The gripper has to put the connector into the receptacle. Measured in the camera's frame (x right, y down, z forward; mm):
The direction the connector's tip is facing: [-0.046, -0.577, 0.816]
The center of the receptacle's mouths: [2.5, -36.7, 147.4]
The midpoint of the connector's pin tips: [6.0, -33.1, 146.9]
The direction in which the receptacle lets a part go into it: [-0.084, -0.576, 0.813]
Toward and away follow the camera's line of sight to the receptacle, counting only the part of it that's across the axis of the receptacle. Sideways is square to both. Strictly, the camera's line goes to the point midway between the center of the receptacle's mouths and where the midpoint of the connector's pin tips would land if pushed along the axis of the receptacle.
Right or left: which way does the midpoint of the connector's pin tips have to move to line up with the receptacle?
Left

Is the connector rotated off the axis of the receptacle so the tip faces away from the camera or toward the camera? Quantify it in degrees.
Away, 1 degree

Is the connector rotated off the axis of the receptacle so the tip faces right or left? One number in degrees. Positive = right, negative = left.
+2

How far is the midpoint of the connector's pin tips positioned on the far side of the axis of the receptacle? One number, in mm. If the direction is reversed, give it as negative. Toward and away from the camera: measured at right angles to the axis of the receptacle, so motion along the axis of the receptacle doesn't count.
+3.5
